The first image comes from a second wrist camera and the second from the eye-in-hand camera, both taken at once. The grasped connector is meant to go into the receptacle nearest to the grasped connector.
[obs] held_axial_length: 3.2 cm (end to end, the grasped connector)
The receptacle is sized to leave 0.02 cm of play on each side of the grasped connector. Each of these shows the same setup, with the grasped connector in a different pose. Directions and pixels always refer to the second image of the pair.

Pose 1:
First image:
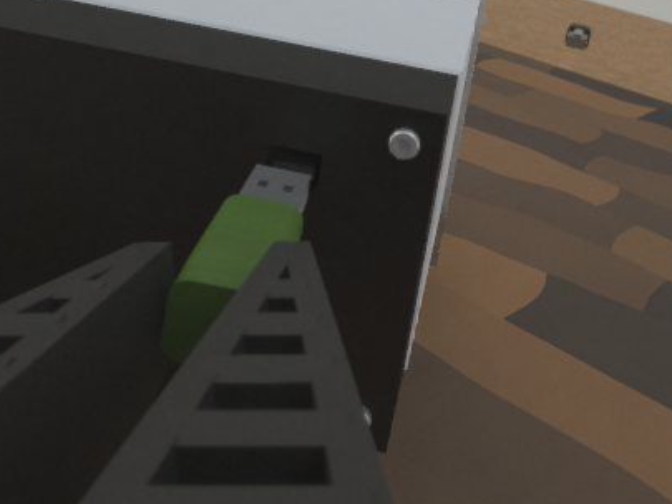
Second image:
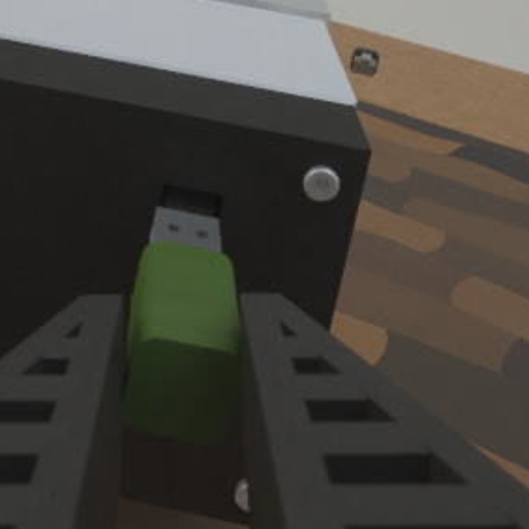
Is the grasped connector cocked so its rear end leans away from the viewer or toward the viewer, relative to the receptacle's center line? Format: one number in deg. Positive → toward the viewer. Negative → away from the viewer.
-0.2
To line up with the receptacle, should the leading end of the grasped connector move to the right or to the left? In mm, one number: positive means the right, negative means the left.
0
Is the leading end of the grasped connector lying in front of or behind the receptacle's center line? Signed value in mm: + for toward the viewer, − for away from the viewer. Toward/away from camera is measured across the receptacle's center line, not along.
-1
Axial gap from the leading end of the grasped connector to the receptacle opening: 4 mm

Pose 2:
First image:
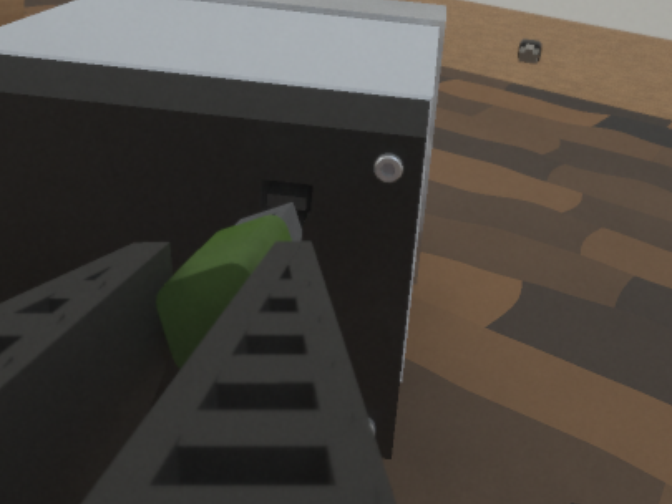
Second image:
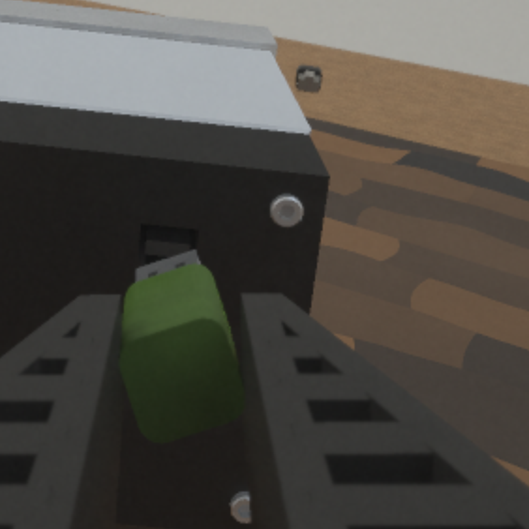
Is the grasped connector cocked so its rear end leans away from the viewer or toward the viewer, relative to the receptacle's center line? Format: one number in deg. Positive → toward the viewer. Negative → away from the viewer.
+10.9
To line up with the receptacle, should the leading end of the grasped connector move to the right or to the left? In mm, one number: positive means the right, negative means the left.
-1
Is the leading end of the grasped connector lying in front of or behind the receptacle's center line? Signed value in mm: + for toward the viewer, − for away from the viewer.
+1
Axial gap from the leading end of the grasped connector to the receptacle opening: 13 mm

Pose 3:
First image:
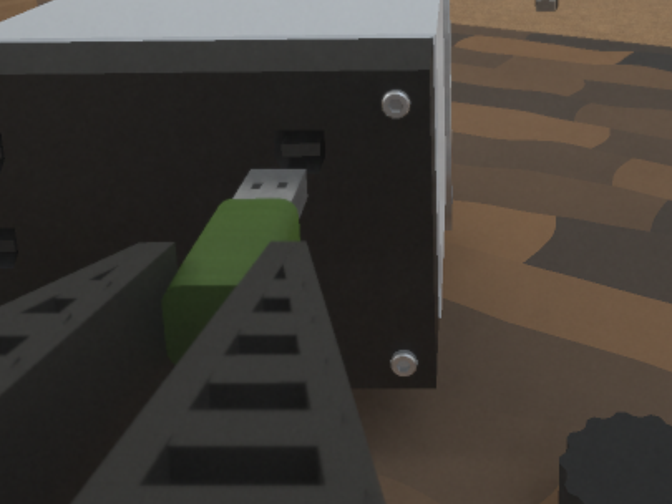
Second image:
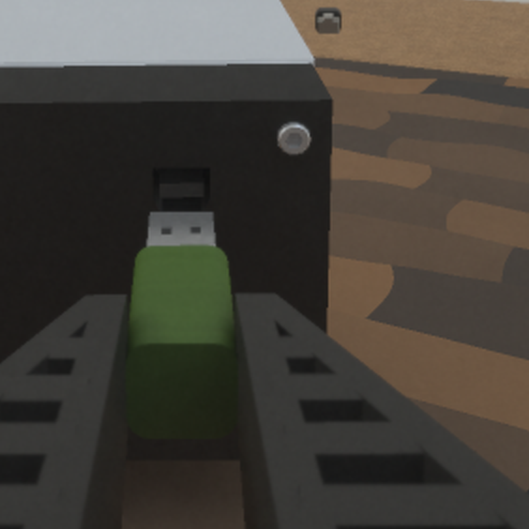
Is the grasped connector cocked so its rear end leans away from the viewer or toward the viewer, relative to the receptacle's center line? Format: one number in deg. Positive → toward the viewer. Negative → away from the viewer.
0.0
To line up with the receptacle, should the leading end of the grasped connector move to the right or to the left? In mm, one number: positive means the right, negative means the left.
0
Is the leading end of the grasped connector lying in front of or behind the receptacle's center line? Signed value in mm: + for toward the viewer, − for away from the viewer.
0
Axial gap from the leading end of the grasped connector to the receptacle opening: 15 mm

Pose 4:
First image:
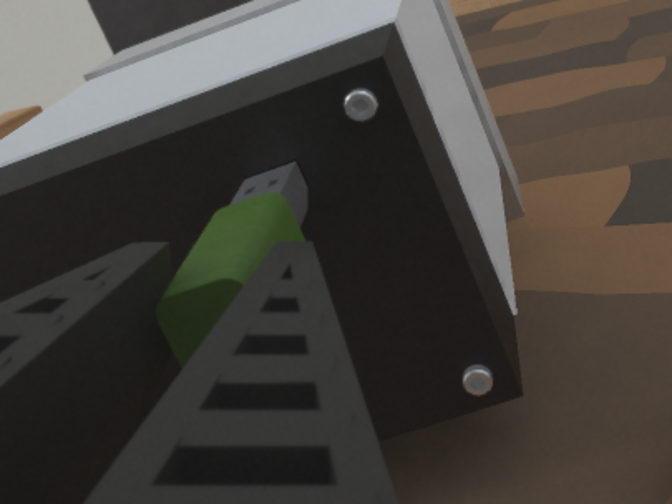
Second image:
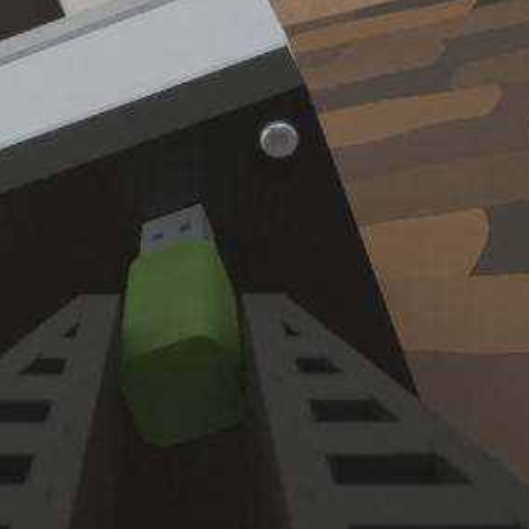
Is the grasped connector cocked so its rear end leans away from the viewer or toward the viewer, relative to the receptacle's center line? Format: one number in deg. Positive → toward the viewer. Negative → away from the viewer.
-0.1
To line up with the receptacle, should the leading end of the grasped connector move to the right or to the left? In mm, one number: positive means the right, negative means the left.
0
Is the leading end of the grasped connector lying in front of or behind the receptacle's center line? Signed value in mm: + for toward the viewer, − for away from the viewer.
0
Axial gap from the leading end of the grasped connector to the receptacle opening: 0 mm
